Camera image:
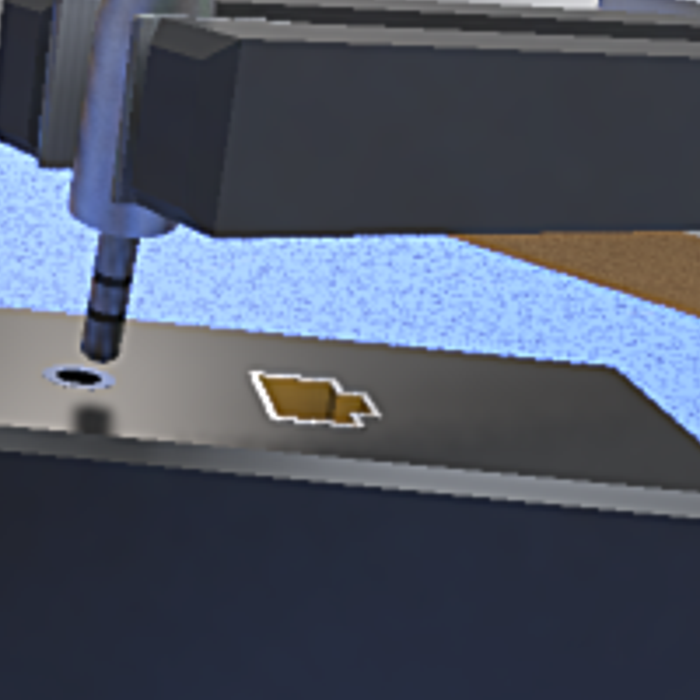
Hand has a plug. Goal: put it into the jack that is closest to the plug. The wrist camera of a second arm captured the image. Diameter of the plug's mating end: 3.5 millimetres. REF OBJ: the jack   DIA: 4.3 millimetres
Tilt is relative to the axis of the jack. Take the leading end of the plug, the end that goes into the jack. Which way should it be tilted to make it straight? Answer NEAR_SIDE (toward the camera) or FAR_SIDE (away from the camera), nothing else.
NEAR_SIDE
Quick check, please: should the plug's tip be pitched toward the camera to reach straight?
Yes
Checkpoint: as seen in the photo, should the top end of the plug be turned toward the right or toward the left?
left
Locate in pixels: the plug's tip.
(99, 356)
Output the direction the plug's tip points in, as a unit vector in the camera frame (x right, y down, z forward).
[-0.10, 0.87, 0.49]
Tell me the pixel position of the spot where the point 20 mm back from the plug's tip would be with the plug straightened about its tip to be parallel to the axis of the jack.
(127, 132)
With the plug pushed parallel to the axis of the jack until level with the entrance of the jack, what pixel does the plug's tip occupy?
(95, 388)
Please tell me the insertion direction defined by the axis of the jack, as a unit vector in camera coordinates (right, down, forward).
[-0.09, 0.95, 0.29]
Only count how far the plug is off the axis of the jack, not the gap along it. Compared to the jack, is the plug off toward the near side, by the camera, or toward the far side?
Toward the near side, 2.5 mm.
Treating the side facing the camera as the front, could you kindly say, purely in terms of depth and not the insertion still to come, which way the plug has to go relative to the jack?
Toward the back
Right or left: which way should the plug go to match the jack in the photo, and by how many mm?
Left, 1.5 mm
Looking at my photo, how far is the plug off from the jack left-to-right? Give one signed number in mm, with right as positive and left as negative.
+1.5 mm
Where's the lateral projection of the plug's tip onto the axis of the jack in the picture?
(82, 346)
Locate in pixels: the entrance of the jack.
(78, 377)
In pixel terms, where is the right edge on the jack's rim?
(102, 380)
